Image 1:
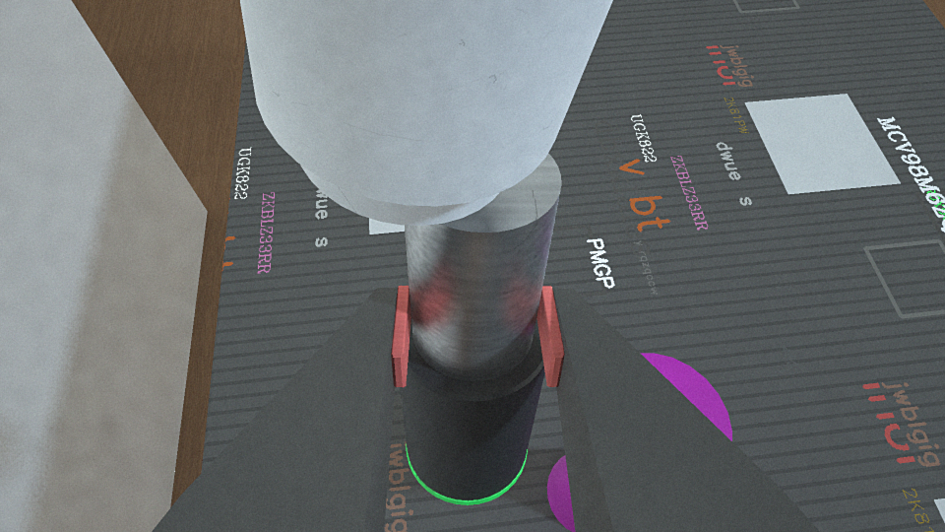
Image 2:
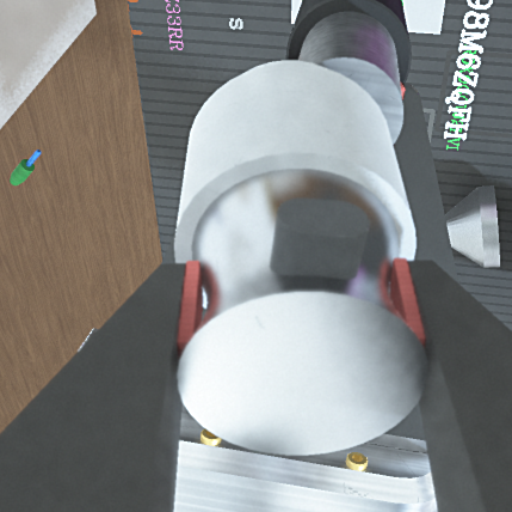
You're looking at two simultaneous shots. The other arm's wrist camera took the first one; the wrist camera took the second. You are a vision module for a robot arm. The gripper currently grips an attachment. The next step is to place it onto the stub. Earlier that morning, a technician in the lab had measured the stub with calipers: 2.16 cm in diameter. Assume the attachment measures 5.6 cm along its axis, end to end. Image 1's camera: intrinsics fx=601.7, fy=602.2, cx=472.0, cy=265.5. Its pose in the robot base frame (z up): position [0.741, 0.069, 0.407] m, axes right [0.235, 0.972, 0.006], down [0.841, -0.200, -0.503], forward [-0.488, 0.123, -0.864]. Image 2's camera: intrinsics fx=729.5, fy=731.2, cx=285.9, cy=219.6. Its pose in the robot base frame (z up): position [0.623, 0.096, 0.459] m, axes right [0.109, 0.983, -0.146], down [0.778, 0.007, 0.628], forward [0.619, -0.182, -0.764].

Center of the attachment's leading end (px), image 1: (407, 137)
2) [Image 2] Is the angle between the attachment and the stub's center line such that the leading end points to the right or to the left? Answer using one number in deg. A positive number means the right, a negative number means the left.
-8
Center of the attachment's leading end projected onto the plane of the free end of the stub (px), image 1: (410, 182)
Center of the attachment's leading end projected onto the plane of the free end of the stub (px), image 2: (291, 115)
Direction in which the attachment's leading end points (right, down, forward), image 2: [-0.03, -0.62, 0.78]
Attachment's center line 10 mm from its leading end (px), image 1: (415, 73)
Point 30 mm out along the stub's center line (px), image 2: (338, 187)
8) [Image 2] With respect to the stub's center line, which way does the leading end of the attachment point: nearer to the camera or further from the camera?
Nearer
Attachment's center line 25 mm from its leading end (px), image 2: (293, 218)
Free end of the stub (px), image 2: (344, 115)
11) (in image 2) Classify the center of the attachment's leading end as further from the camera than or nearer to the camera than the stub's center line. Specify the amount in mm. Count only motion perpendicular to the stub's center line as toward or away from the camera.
2 mm further
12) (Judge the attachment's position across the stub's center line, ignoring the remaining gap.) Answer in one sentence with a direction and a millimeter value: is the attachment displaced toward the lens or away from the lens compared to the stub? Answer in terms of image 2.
It is displaced 2 mm away from the lens.
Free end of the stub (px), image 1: (481, 175)
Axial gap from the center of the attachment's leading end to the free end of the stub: 7 mm
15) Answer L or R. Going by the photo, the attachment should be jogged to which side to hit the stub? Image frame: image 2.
R
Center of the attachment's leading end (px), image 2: (288, 130)
